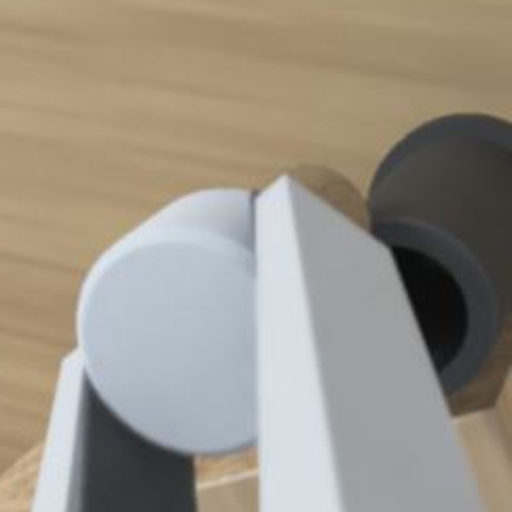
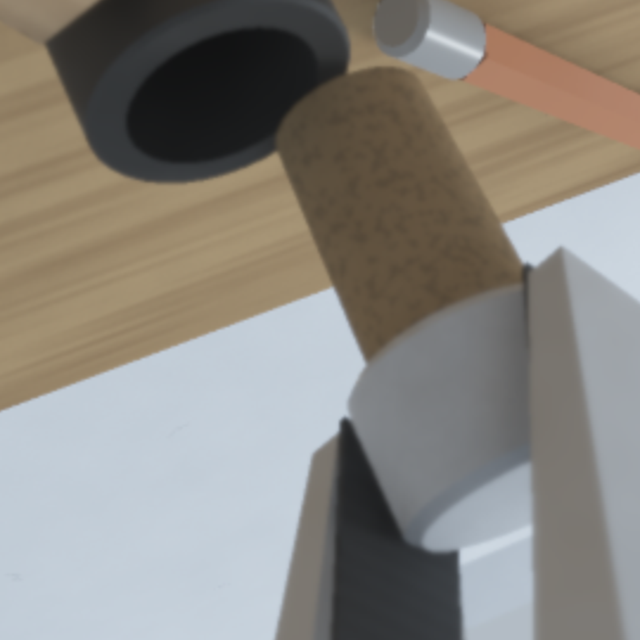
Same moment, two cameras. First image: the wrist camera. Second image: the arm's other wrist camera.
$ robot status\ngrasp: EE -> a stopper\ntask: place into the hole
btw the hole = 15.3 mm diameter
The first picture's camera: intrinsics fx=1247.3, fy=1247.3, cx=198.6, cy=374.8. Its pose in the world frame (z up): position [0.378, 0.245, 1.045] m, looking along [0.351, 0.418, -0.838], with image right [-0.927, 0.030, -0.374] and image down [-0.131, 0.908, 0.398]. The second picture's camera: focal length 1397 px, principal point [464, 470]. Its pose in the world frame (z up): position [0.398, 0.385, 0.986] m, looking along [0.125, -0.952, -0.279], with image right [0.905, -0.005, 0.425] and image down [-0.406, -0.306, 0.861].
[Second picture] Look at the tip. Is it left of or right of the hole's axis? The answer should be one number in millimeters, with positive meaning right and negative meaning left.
8.2
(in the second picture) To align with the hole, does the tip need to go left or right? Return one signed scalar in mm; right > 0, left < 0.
-8.2
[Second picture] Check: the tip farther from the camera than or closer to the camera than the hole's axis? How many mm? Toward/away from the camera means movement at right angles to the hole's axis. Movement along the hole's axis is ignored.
Farther, 10.2 mm
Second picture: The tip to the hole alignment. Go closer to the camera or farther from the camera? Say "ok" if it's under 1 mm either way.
Closer
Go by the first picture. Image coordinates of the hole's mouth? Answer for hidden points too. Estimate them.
[395, 315]
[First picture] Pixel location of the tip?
[309, 224]
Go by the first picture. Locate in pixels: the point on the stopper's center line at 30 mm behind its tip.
[206, 327]
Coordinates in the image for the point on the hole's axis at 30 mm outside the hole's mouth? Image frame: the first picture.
[309, 441]
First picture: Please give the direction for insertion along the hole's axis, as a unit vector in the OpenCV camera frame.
[0.37, -0.40, 0.84]
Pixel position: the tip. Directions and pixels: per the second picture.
[350, 120]
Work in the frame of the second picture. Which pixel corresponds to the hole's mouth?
[223, 98]
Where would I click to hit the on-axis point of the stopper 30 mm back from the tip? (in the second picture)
[504, 437]
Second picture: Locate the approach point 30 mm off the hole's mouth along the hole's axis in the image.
[387, 442]
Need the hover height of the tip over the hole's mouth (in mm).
0.3 mm
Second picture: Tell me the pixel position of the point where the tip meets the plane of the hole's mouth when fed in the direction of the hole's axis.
[349, 117]
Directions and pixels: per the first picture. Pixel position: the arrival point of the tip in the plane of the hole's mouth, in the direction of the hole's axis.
[309, 224]
